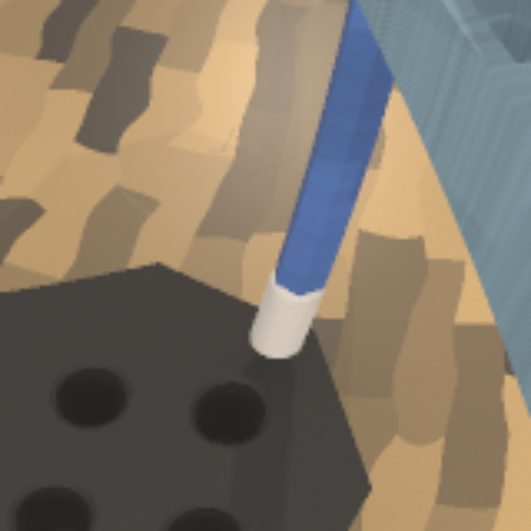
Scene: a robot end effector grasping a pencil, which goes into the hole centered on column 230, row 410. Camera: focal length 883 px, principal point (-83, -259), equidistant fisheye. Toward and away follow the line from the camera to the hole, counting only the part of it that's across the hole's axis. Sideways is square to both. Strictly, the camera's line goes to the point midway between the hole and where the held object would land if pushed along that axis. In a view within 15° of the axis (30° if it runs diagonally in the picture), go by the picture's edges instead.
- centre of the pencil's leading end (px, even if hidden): (274, 342)
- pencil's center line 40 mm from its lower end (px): (354, 108)
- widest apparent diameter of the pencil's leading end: 38 px
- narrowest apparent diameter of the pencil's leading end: 29 px
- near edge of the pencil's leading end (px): (272, 357)
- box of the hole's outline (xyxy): [194, 380, 266, 442]
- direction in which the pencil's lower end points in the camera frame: [0.00, 0.97, 0.23]
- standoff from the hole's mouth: 3.1 mm
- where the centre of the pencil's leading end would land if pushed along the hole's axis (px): (272, 352)
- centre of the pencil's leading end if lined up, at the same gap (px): (232, 402)

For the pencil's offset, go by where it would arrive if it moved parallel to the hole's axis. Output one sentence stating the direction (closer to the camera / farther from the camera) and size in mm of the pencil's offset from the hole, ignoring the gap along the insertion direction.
The pencil is 9.6 mm farther from the camera.

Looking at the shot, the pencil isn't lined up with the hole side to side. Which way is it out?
Right

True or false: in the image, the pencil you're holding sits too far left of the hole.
False

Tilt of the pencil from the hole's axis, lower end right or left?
left

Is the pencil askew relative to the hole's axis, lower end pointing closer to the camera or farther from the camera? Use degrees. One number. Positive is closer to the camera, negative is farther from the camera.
+13

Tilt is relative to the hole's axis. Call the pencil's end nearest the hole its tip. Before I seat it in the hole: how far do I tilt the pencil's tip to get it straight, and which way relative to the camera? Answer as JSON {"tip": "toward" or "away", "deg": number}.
{"tip": "away", "deg": 13}
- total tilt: 15°
